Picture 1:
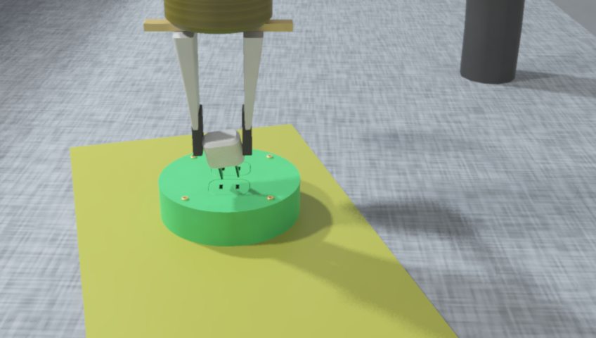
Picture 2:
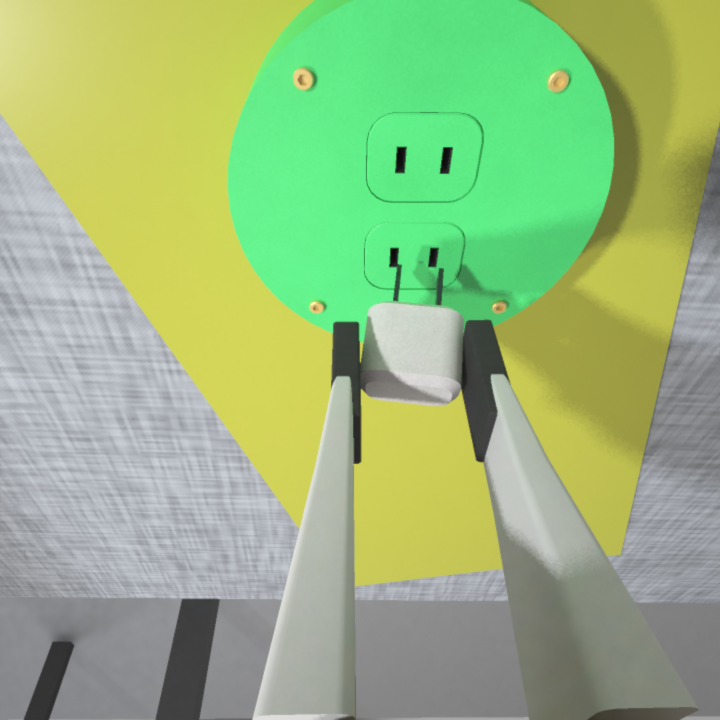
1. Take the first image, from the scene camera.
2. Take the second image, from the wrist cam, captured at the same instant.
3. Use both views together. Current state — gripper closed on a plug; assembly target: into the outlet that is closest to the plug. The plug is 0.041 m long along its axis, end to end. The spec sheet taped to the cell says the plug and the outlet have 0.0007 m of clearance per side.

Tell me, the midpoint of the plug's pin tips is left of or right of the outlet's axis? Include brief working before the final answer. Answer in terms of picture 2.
Leading end at (419, 271), outlet at (413, 257)
Gap along the axis ≈ 8.9 mm
Pushed straight in, it lands at (417, 255)
Its miss has a component of 3.6 px right
Scale that way ≈ 3.14 px/mm
Offset = 3.6 / 3.14 = 1.1 mm
Final answer: Right
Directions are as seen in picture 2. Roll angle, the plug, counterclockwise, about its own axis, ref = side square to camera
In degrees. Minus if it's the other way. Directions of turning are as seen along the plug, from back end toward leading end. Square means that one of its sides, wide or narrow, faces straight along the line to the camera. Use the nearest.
-1
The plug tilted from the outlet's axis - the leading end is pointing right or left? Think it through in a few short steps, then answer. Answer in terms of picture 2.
Leading end at (419, 271)
30 mm back along its center line: (411, 357)
If it were straight, that would be at (430, 337)
The difference has a component of 22.5 px left
At about 3.65 px/mm, that's 22.5 / 3.65 = 6.2 mm
Its back end leans asin(6.2 / 30) = 12° that way, so its leading end points right
Final answer: Right
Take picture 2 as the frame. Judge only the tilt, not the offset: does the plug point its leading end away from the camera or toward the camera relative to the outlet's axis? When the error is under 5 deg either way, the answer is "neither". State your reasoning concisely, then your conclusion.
Leading end at (419, 271)
30 mm back along its center line: (411, 357)
If it were straight, that would be at (430, 337)
The difference has a component of 21.3 px away from the camera
At about 2.61 px/mm, that's 21.3 / 2.61 = 8.2 mm
Its back end leans asin(8.2 / 30) = 16° that way, so its leading end points toward the camera
Final answer: Toward
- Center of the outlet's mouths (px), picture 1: (229, 186)
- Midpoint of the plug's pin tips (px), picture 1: (230, 176)
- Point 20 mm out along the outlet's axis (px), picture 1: (228, 163)
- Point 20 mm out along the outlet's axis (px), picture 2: (419, 296)
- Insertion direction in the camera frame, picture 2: [-0.02, -0.71, 0.71]
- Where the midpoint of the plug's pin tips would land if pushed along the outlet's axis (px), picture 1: (230, 186)
